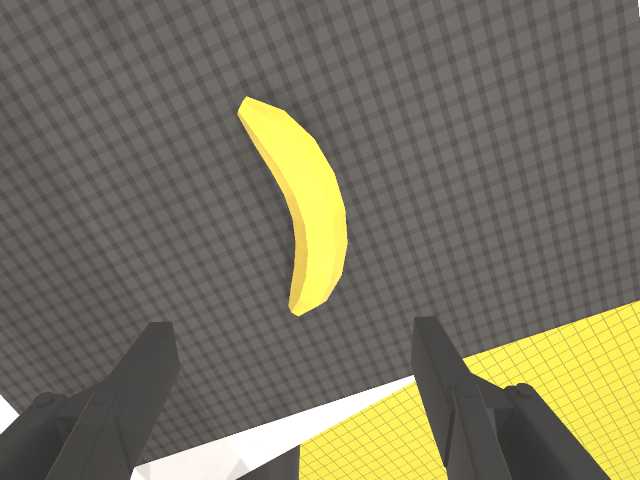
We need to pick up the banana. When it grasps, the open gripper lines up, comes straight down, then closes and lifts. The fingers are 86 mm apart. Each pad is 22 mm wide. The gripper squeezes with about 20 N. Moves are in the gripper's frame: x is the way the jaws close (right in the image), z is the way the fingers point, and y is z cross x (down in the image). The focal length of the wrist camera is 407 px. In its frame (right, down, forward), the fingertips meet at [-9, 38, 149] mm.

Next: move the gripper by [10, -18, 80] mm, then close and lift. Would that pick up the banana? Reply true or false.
false

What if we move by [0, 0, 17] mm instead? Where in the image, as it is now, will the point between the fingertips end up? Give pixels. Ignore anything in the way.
[296, 317]

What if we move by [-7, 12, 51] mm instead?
[286, 300]

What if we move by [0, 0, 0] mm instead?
[293, 344]

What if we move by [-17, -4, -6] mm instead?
[242, 346]
